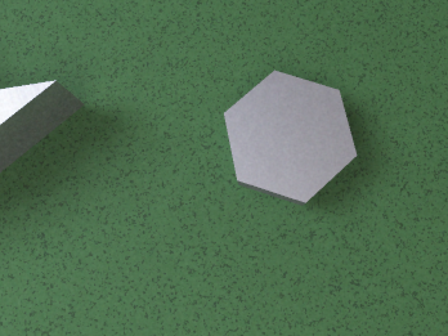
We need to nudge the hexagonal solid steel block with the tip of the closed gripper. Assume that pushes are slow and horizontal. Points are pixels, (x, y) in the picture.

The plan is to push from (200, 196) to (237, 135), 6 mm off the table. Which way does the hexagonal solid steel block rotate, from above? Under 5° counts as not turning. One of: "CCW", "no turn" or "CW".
CW
